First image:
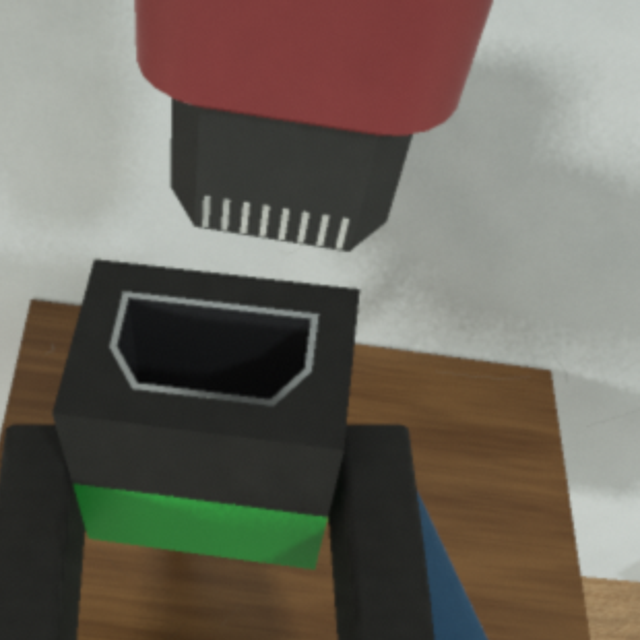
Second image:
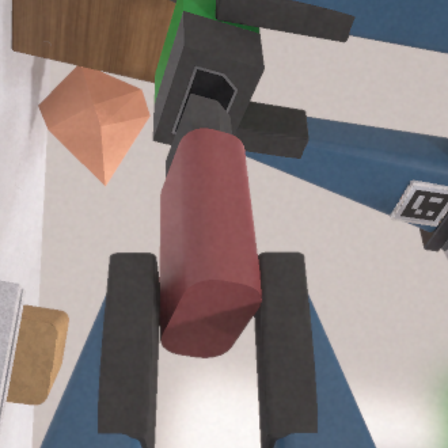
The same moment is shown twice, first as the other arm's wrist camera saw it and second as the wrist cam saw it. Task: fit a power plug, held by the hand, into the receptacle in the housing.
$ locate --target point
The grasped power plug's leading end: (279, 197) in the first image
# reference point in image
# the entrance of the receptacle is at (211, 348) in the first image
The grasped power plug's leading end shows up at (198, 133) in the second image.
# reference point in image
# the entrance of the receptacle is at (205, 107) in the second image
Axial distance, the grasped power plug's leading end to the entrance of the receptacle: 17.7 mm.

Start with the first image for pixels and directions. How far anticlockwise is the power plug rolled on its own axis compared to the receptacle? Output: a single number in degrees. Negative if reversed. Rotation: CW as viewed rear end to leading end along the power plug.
-1

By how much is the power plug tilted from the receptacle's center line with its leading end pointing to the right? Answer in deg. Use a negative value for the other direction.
-3

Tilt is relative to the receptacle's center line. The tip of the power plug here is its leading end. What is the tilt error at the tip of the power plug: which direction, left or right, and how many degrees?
Left, 3°

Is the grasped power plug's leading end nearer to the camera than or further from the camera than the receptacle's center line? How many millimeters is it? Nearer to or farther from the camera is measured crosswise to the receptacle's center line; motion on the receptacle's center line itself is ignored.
3.3 mm further
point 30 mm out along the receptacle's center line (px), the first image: (209, 103)
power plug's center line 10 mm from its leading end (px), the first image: (293, 102)
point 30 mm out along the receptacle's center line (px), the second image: (208, 192)
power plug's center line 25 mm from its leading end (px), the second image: (203, 210)
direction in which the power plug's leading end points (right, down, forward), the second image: [-0.04, -0.80, 0.60]
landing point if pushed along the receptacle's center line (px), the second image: (197, 85)
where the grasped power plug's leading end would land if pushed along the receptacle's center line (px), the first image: (269, 325)

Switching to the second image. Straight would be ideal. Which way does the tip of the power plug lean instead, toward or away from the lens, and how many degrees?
Away from the lens, 3°

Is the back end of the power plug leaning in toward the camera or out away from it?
toward
